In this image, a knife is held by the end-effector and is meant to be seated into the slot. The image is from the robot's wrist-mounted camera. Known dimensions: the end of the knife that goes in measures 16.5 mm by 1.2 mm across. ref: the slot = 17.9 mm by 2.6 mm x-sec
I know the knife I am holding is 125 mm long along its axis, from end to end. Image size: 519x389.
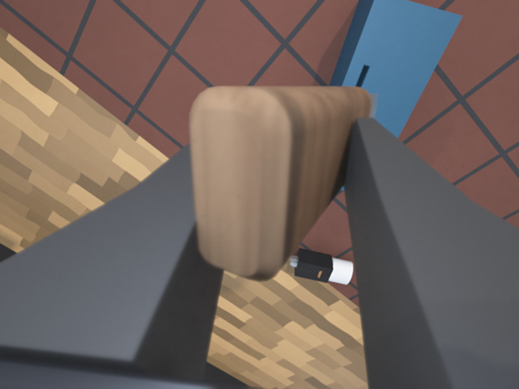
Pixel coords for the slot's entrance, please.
(359, 85)

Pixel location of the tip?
(375, 111)

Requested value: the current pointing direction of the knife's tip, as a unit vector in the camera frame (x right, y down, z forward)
[0.47, -0.32, 0.82]

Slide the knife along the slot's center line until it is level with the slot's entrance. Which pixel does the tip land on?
(370, 105)

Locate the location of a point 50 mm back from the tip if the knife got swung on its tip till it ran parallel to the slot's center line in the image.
(411, 152)

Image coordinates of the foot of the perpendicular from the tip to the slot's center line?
(363, 89)

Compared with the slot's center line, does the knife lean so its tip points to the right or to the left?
Right

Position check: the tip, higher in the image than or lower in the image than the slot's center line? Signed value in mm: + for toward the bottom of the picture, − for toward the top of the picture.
9.6

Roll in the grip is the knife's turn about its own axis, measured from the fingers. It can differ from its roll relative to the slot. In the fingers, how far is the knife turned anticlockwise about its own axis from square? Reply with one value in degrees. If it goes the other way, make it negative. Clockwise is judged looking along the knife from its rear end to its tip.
-2

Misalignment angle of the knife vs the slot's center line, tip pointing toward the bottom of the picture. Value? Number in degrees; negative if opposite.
9

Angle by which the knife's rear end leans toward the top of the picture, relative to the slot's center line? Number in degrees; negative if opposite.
9

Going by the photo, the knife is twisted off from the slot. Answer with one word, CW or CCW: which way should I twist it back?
CW
